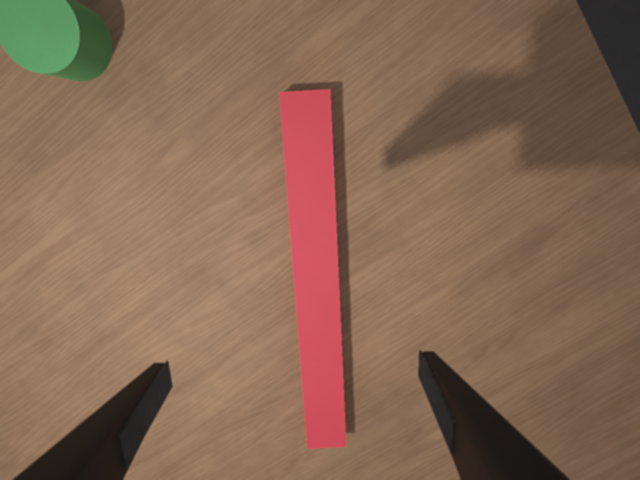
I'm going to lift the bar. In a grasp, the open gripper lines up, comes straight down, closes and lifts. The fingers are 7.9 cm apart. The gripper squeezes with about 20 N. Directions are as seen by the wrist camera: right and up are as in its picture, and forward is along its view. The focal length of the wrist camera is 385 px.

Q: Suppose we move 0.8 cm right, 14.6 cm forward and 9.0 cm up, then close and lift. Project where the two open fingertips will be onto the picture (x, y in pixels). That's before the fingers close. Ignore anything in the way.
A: (262, 172) and (376, 167)

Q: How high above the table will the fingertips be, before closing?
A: 0.6 cm

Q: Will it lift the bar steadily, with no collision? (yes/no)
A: yes

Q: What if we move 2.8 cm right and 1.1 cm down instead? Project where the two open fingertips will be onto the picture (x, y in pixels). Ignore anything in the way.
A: (259, 409) and (507, 398)

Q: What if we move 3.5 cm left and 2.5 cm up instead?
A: (61, 294) and (308, 284)

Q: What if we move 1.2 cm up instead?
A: (170, 337) and (418, 326)
